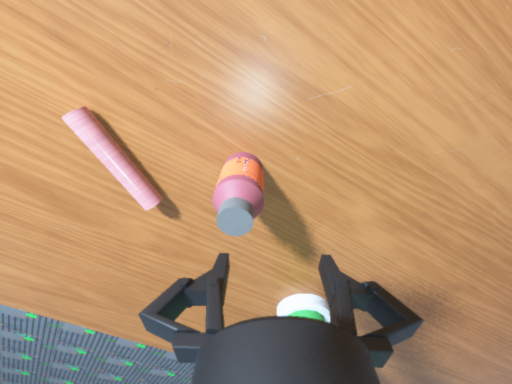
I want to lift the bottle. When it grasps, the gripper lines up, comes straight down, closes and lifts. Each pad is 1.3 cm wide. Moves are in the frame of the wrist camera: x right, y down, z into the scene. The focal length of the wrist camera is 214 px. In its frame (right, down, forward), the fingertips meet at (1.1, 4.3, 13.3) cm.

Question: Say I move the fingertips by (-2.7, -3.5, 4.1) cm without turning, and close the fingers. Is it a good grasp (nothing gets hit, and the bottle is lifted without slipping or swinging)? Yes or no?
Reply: Yes
